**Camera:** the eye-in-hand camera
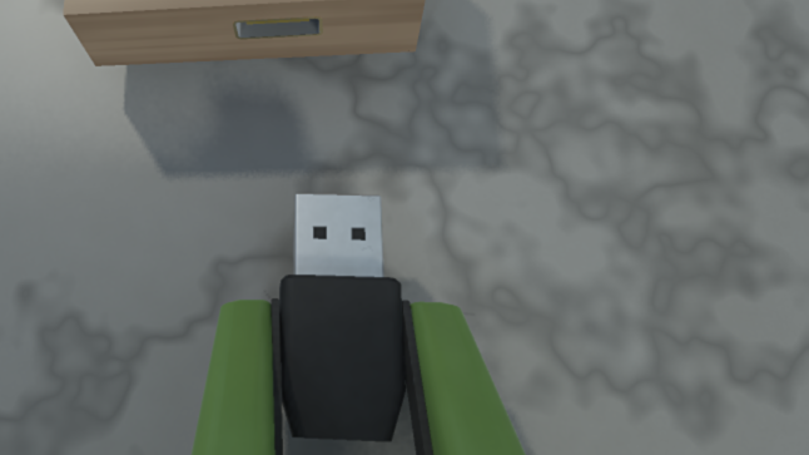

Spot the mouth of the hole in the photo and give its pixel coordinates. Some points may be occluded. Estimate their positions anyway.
[278, 28]
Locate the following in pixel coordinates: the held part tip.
[336, 198]
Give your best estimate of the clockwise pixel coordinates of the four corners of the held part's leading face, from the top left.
[295, 192], [381, 194], [377, 203], [293, 201]
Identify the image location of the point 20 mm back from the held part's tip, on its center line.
[339, 341]
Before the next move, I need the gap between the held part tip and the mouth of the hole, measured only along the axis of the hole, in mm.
26
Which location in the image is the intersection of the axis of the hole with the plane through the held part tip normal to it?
[279, 192]
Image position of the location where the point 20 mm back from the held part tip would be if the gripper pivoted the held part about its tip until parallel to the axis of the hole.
[342, 341]
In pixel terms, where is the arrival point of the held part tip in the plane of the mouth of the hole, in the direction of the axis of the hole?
[330, 35]
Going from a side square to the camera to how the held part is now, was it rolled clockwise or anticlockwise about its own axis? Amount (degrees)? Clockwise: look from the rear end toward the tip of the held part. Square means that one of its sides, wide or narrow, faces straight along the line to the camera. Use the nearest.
6° clockwise
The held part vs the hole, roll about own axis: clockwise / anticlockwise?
Clockwise
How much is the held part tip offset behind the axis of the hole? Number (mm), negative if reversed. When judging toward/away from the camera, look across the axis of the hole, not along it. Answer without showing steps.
+3
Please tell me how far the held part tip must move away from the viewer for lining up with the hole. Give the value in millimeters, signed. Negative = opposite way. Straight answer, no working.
-3
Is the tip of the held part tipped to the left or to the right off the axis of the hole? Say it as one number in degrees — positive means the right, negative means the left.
+1
